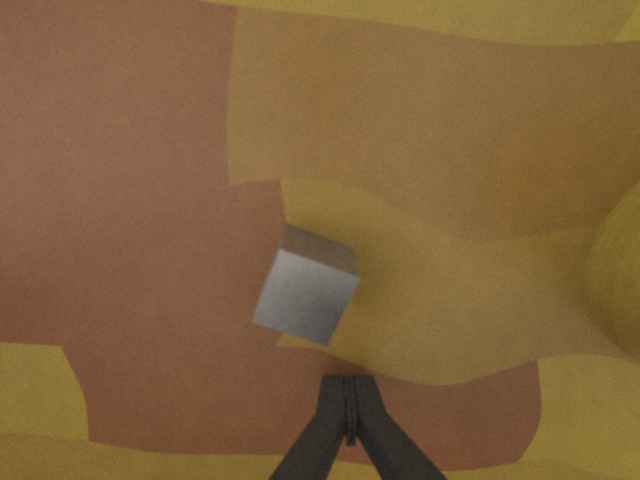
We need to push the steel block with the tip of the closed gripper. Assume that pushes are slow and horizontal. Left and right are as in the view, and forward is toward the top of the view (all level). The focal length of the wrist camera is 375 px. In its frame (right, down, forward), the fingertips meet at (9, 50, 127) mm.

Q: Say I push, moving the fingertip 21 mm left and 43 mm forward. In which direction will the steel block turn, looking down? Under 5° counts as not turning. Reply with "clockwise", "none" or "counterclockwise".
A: clockwise

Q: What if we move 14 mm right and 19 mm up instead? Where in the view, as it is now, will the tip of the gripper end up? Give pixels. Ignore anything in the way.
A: (397, 433)

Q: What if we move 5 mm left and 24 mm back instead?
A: (332, 439)
